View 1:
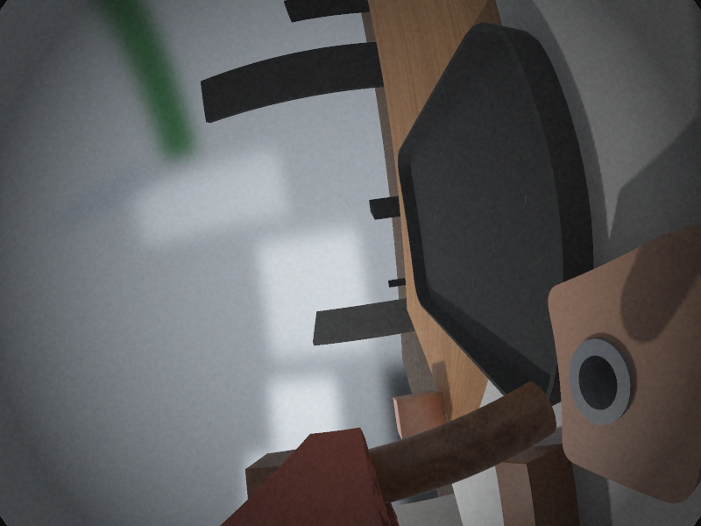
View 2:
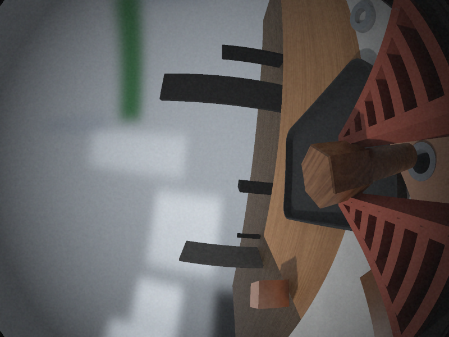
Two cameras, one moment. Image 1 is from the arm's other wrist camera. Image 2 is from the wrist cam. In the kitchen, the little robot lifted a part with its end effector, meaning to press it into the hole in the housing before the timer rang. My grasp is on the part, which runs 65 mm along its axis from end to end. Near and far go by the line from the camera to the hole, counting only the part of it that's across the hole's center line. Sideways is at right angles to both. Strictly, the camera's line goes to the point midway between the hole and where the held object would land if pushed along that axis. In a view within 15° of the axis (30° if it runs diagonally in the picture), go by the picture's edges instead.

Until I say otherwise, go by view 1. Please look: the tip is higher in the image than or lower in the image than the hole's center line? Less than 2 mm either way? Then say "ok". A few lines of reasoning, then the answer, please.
Tip at (540, 408), hole at (596, 383)
Gap along the axis ≈ 18.4 mm
Pushed straight in, it lands at (595, 380)
Its miss has a component of 3.3 px up in the image
Scale that way ≈ 3.82 px/mm
Offset = 3.3 / 3.82 = 0.9 mm
Answer: ok
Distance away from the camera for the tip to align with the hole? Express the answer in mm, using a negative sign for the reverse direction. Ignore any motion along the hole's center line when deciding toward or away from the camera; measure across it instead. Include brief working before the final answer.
View 1: tip at (540, 408), hole at (596, 383)
View 2: tip at (407, 155), hole at (420, 161)
Let g be the gap along the axis, d the offset away from view 1's camera, and s the offset downward in view 1
s ≈ -0.9 mm
In view 1 it looks 13.4 mm out along the axis: 0.72 g + 0.69 d + 0.01 s = 13.4
In view 2 it looks -0.1 mm across the axis (down is positive): 0.97 d + 0.23 s = -0.1
Solving: g = 18.5 mm, d = 0.1 mm
Answer: -0.1
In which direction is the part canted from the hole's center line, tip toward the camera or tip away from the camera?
Toward
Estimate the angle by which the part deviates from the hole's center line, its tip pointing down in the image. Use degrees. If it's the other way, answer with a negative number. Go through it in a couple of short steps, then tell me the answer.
Tip at (540, 408)
30 mm back along its center line: (410, 467)
If it were straight, that would be at (405, 448)
The difference has a component of 19.6 px down in the image
At about 4.61 px/mm, that's 19.6 / 4.61 = 4.3 mm
Its tail end leans asin(4.3 / 30) = 8° that way, so its tip points up in the image
Answer: -8
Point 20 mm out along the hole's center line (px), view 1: (535, 414)
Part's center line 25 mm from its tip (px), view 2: (384, 161)
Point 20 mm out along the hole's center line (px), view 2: (407, 156)
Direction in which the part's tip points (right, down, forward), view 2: [0.99, -0.14, 0.03]
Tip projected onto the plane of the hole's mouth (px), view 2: (419, 160)
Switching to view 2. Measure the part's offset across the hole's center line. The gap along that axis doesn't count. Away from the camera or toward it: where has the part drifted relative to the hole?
Away from it
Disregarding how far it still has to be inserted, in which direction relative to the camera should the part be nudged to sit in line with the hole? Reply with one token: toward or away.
toward
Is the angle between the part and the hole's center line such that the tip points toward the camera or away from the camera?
Away
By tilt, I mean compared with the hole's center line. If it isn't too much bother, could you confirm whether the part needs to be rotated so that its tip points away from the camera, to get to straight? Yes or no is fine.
No
